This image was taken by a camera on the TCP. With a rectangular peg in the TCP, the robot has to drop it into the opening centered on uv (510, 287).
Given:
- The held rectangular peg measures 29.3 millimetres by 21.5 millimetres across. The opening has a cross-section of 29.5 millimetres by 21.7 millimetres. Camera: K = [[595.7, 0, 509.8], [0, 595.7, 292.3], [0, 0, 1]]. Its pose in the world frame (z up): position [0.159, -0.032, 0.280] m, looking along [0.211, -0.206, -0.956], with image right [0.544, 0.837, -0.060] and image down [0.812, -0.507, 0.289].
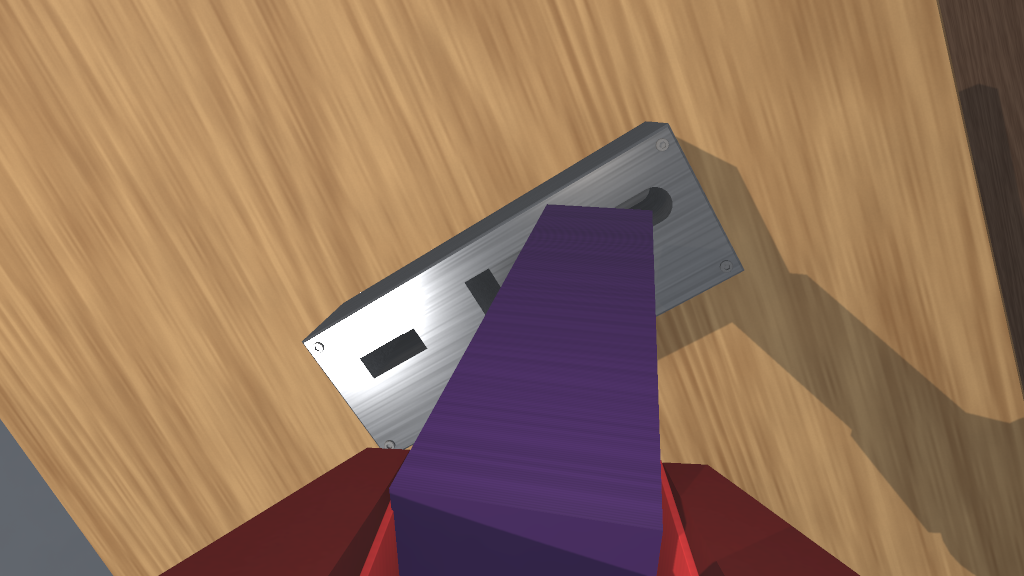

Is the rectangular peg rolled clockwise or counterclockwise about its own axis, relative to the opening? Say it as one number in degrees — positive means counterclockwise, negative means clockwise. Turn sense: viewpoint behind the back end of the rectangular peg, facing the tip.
-32
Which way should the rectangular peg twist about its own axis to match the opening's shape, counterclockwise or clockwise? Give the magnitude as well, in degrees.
32 degrees counterclockwise
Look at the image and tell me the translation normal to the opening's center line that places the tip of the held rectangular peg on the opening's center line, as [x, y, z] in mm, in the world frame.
[9.8, -40.0, 0.0]
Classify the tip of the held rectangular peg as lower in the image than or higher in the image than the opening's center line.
Higher
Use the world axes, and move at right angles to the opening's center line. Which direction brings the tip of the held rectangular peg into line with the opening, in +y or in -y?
-y
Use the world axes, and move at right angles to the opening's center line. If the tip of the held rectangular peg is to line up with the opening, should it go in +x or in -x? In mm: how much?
9.8 mm +x
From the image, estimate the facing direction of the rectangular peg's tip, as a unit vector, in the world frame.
[-0.03, 0.19, -0.98]
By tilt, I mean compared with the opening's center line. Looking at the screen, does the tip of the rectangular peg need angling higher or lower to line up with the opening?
Lower
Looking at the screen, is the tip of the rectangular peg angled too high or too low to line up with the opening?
Too high
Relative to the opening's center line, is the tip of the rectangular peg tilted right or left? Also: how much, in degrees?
8 degrees right
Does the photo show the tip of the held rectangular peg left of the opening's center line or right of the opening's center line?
Right
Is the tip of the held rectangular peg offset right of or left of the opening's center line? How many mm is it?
28.2 mm right
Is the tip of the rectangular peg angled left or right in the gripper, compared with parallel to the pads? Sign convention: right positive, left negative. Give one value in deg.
8
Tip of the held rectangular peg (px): (596, 243)
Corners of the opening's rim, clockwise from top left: (464, 282), (528, 245), (556, 291), (493, 327)
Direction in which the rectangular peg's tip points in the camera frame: [0.20, -0.40, 0.89]
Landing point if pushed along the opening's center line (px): (584, 212)
